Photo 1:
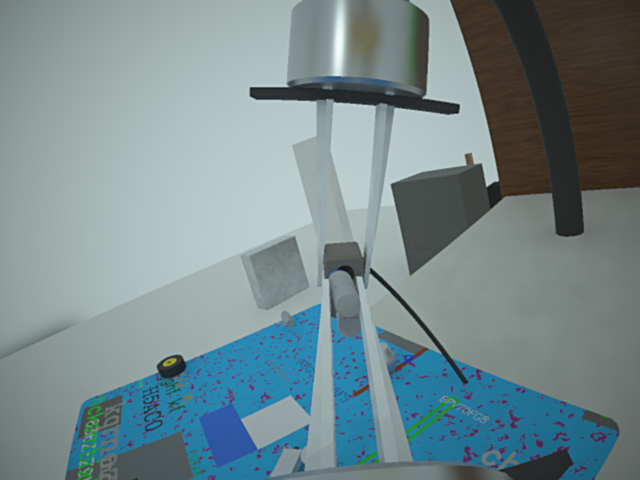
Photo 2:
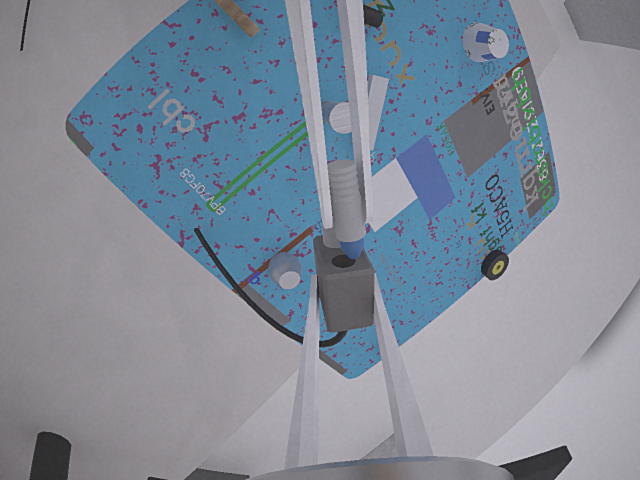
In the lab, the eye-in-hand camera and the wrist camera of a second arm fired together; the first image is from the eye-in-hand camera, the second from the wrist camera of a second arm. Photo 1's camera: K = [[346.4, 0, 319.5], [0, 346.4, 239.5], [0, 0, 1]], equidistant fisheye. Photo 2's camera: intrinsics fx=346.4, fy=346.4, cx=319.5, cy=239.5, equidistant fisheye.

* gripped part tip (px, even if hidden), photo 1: x=336, y=275
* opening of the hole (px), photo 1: x=345, y=274
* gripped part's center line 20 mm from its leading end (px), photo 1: x=341, y=287
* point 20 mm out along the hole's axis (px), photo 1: x=346, y=286
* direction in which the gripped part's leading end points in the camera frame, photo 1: [-0.08, -0.23, 0.97]
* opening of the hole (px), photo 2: x=343, y=260
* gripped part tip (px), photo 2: x=354, y=256
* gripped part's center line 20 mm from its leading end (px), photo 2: x=348, y=217
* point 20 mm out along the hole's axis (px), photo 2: x=341, y=221
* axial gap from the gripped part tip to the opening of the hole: 2.1 mm
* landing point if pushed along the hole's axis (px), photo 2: x=354, y=259
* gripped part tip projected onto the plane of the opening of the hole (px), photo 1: x=336, y=274

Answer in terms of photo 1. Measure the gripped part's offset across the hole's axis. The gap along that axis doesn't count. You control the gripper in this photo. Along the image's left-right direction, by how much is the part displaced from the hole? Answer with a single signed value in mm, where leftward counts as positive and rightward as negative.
+4.8 mm

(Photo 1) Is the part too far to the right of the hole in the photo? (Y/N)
N

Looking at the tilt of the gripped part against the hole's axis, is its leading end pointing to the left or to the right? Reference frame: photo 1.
left

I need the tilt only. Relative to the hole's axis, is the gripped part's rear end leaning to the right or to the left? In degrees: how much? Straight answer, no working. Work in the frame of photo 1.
6 degrees right
